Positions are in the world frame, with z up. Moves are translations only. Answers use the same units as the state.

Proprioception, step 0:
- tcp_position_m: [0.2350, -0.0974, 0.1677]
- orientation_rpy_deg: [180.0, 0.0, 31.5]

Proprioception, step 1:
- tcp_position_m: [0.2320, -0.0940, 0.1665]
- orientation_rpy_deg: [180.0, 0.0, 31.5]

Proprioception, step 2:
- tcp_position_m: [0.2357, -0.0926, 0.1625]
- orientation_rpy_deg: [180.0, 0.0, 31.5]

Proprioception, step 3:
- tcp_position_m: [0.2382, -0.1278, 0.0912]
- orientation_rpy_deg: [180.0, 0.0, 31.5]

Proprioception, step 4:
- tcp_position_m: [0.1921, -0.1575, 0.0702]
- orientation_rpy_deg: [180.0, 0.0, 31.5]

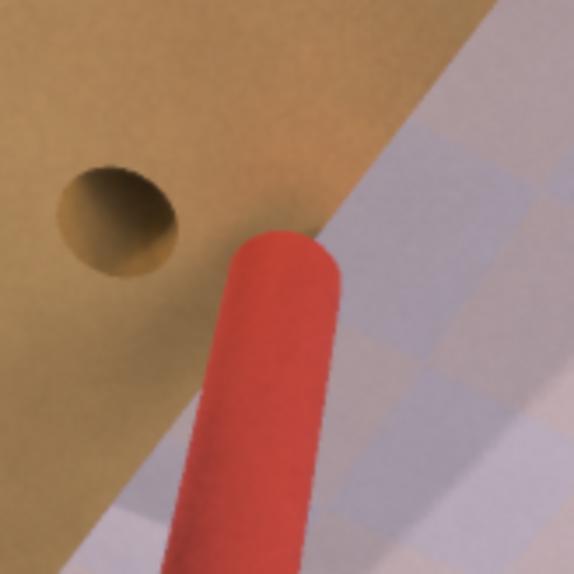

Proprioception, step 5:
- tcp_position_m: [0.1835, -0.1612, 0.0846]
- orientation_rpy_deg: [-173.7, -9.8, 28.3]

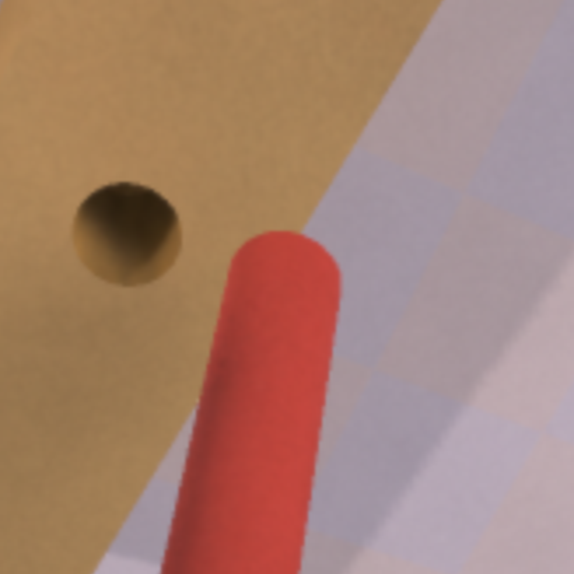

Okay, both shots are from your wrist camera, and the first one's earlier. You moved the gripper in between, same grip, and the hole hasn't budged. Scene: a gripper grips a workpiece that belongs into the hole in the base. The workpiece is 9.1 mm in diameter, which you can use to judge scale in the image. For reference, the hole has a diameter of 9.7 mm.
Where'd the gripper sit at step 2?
[0.2357, -0.0926, 0.1625]
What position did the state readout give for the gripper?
[0.1835, -0.1612, 0.0846]
